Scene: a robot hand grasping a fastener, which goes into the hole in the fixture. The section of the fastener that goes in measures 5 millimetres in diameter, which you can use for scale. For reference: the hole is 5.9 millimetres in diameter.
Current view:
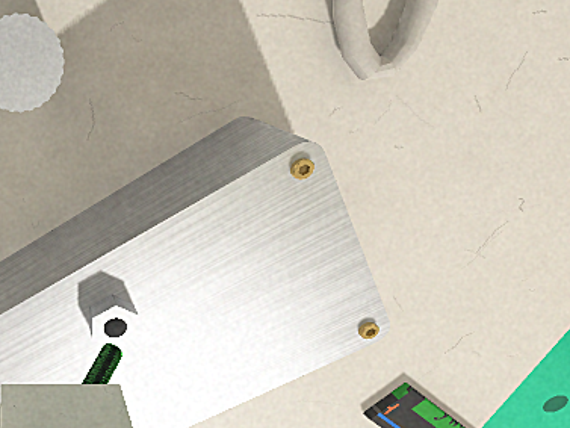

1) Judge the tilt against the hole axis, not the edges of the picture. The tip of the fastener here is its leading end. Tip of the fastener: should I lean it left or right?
Left.

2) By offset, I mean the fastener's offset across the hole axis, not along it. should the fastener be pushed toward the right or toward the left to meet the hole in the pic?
toward the right
